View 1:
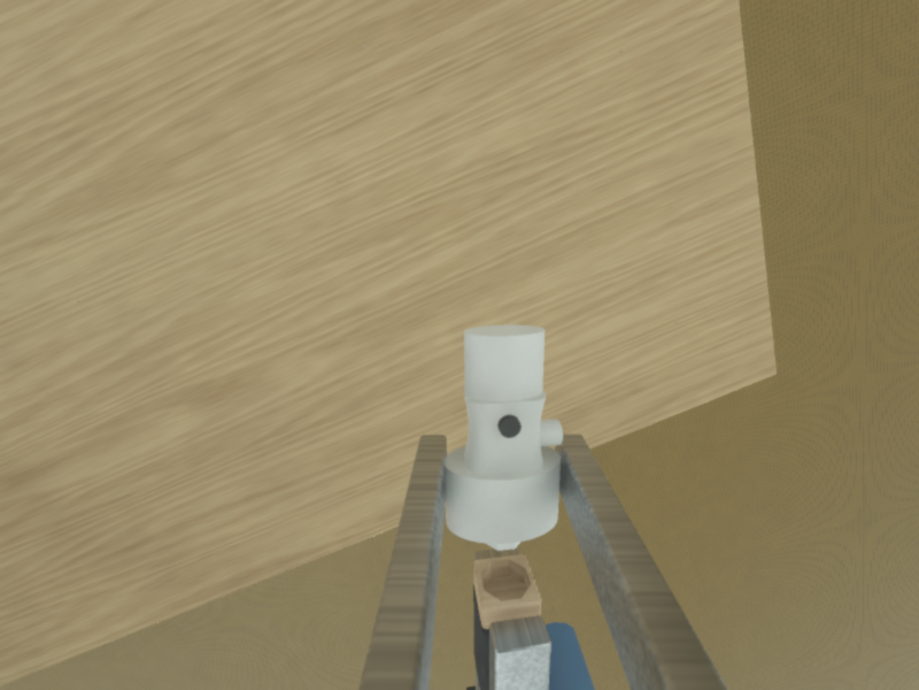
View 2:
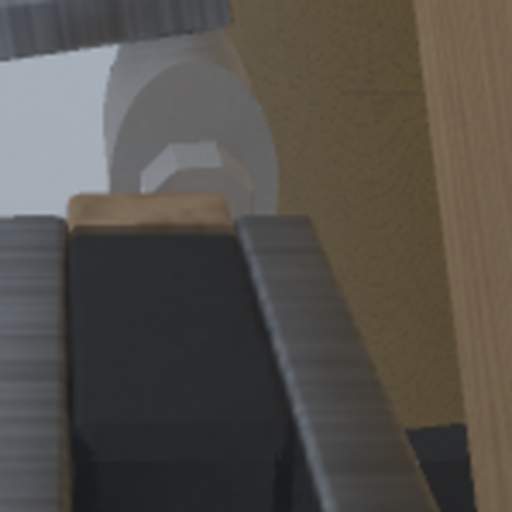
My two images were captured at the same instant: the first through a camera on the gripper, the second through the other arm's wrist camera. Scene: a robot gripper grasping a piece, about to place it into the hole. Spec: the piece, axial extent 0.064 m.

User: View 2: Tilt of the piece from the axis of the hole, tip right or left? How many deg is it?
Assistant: 0.0°

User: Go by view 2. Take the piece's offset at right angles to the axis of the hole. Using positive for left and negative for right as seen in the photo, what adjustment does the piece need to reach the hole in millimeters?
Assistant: +7.0 mm

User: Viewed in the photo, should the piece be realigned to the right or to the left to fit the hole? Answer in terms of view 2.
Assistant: Left

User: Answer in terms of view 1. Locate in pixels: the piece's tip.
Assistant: (501, 534)

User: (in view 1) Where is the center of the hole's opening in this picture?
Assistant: (505, 578)

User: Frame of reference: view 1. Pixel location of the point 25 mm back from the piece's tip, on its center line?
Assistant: (502, 461)

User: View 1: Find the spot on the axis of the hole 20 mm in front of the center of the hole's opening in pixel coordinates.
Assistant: (506, 521)

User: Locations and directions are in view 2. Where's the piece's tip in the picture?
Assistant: (199, 214)

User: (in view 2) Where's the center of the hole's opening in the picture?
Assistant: (145, 261)

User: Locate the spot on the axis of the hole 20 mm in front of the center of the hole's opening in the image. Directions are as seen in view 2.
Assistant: (133, 177)

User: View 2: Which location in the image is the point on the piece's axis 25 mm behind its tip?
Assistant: (177, 126)

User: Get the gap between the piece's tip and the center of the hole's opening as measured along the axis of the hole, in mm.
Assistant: 9.4

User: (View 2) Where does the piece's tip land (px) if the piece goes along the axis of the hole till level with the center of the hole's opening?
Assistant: (210, 257)

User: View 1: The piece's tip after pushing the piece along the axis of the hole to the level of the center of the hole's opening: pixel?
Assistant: (501, 559)
